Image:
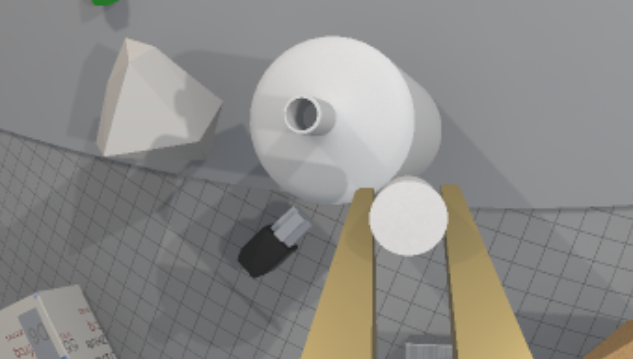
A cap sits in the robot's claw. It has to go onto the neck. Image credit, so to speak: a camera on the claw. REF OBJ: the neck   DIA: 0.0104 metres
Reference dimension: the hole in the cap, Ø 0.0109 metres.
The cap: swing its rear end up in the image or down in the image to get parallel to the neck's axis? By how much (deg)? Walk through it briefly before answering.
Leading end at (408,205)
20 mm back along its center line: (408,213)
If it were straight, that would be at (392,214)
The difference has a component of 1.3 px up in the image
At about 4.77 px/mm, that's 1.3 / 4.77 = 0.3 mm
Its rear end leans asin(0.3 / 20) = 1° that way, so its leading end points down in the image
=> down, 1 degree

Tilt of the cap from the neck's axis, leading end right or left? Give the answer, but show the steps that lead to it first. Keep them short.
Leading end at (408,205)
20 mm back along its center line: (408,213)
If it were straight, that would be at (392,214)
The difference has a component of 15.6 px right
At about 4.95 px/mm, that's 15.6 / 4.95 = 3.2 mm
Its rear end leans asin(3.2 / 20) = 9° that way, so its leading end points left
=> left

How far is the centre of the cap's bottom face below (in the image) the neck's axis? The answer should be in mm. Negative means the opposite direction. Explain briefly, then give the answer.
Leading end at (408,205), neck at (301,114)
Gap along the axis ≈ 4.4 mm
Pushed straight on, it lands at (410,203)
Its miss has a component of 87.3 px down in the image
Scale that way ≈ 3.92 px/mm
Offset = 87.3 / 3.92 = 22.3 mm
=> 22.3

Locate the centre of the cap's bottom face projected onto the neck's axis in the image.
(295,112)
